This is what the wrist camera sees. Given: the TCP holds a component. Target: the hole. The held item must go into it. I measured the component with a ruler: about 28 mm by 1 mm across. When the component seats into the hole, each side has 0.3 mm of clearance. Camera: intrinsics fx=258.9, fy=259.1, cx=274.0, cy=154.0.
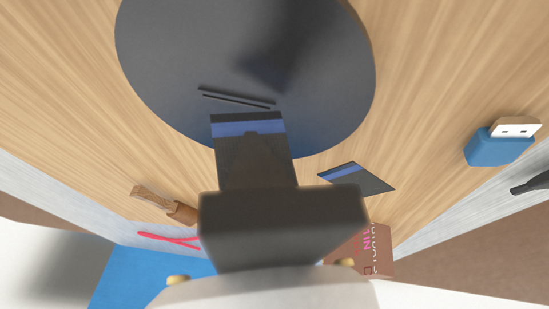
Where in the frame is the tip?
(246, 113)

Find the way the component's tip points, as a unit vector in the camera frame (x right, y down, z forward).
[-0.20, -0.91, 0.37]

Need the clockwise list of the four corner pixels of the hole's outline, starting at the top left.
(202, 94), (269, 107), (269, 109), (203, 96)

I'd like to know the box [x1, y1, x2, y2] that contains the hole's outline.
[202, 94, 269, 109]

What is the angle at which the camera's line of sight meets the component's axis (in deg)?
58°

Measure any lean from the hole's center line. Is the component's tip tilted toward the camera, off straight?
Yes.

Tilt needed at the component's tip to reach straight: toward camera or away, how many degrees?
Away, 3°

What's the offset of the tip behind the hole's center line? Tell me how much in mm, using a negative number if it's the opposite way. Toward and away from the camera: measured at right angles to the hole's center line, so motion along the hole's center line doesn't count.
-4.9

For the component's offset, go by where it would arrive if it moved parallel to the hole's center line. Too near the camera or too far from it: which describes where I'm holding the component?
Too near the camera.

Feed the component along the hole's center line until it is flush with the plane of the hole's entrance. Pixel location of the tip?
(250, 98)

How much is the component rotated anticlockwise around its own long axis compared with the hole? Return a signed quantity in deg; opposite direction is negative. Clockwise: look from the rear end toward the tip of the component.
-5

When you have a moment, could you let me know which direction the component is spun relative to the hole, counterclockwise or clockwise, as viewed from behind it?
Clockwise

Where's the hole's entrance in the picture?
(236, 102)

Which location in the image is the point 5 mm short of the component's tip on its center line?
(248, 124)

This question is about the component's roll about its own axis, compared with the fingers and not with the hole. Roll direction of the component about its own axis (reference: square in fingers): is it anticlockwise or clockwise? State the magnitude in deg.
clockwise, 4°
